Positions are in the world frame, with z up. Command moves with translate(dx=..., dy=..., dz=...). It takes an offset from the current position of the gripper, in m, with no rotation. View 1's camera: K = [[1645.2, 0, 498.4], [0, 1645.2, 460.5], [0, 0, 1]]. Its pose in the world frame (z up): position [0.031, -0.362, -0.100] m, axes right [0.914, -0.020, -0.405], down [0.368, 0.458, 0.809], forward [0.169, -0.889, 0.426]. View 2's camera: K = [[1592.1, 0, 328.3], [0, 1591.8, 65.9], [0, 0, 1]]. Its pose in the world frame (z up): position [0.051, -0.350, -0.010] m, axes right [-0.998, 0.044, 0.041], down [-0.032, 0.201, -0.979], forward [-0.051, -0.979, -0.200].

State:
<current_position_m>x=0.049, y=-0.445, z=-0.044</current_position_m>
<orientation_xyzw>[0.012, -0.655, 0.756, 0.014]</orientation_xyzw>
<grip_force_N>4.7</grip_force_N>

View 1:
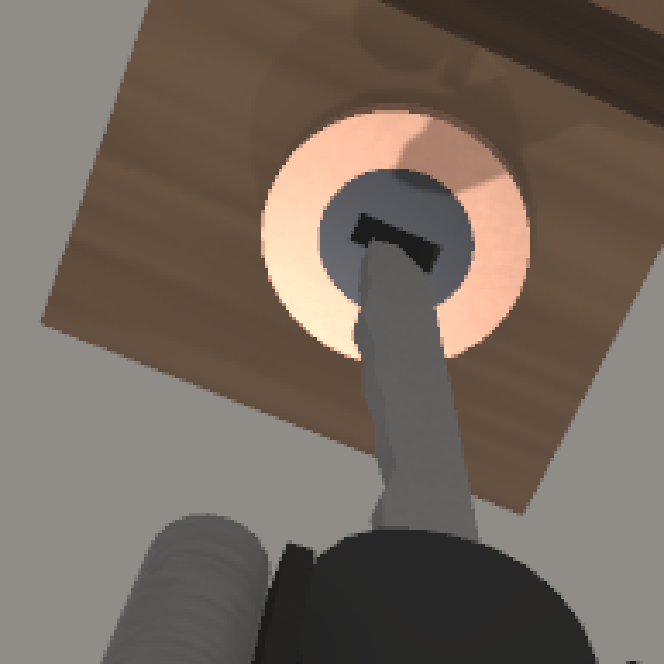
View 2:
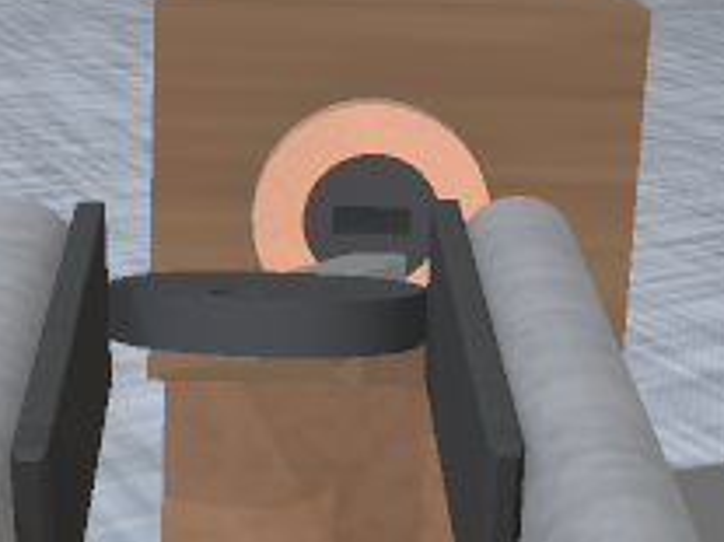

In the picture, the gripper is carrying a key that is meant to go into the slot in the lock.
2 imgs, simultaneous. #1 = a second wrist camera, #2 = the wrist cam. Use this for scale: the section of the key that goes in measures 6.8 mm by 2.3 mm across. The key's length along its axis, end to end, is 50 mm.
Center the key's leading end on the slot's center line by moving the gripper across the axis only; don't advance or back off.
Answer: translate(dx=0.001, dy=0.000, dz=0.002)

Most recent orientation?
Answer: [0.012, -0.655, 0.756, 0.014]
